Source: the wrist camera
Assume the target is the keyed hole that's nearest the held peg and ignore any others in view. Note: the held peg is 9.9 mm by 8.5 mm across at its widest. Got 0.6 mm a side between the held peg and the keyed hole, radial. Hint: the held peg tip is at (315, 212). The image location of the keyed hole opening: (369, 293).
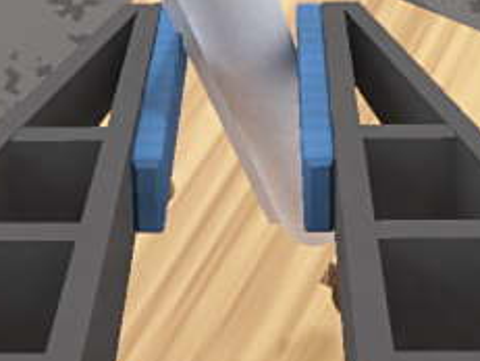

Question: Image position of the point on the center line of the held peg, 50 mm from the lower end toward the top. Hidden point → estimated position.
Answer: (234, 10)
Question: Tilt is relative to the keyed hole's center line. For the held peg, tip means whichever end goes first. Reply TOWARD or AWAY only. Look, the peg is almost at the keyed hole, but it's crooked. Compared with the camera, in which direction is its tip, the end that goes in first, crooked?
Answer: AWAY
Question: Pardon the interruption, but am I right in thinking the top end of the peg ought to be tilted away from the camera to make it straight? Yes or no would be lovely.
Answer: Yes
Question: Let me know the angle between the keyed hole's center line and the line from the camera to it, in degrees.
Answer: 32°
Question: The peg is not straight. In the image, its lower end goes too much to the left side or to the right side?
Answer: right
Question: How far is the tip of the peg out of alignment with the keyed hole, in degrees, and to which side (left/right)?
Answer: 11 degrees, right
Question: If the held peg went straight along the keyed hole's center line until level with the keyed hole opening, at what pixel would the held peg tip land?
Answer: (307, 272)
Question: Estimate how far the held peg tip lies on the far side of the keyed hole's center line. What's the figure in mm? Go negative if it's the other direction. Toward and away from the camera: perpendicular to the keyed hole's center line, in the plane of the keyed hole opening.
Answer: 1.2
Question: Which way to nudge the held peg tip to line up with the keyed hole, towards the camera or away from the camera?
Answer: Towards
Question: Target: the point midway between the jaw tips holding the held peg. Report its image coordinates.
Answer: (241, 32)
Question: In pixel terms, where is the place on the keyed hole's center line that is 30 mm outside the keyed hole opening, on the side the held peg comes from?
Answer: (397, 148)
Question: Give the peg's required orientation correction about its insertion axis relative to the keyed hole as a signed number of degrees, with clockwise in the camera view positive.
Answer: 27°
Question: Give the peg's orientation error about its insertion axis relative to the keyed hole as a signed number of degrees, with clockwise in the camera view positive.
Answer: -27°
